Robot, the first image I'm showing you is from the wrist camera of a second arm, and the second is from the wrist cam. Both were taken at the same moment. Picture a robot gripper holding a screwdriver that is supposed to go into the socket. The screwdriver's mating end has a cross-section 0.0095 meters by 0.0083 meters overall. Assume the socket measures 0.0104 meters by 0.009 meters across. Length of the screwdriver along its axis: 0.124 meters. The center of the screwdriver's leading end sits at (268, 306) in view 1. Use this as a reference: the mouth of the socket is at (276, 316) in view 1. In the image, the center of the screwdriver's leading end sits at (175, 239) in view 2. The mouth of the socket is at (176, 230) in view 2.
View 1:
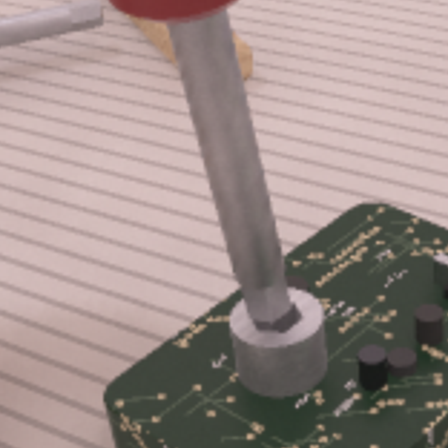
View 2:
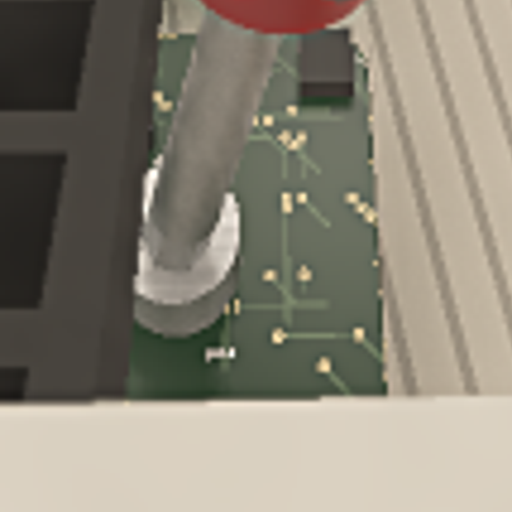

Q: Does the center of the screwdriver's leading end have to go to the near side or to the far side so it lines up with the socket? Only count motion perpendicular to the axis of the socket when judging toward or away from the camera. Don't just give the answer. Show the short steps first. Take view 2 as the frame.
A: View 2: tip at (175, 239), socket at (176, 230)
View 1: tip at (268, 306), socket at (276, 316)
Let g be the gap along the axis, d the offset away from view 2's camera, and s the offset to the right in view 2
s ≈ -0.2 mm
In view 2 it looks -1.1 mm out along the axis: 0.34 g + 0.94 d = -1.1
In view 1 it looks 2.0 mm out along the axis: 0.78 g - 0.38 d - 0.49 s = 2.0
Solving: g = 1.6 mm, d = -1.7 mm
Answer: far side
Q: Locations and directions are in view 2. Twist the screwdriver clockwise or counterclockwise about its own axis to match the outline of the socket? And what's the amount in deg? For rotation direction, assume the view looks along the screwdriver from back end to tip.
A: counterclockwise, 8°
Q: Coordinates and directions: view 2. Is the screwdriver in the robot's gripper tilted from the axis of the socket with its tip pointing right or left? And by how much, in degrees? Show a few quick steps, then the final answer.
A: Tip at (175, 239)
50 mm back along its center line: (236, 46)
If it were straight, that would be at (159, 69)
The difference has a component of 78.6 px right
At about 8.67 px/mm, that's 78.6 / 8.67 = 9.1 mm
Its back end leans asin(9.1 / 50) = 10° that way, so its tip points left
Answer: left, 10°
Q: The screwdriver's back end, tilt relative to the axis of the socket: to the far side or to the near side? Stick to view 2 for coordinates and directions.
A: far side
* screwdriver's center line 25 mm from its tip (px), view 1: (244, 211)
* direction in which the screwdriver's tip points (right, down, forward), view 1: [0.13, 0.68, 0.72]
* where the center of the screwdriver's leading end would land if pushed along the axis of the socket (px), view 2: (175, 244)
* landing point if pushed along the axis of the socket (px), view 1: (269, 313)
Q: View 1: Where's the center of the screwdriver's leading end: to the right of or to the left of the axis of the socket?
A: left
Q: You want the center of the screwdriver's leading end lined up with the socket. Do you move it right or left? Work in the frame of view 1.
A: right
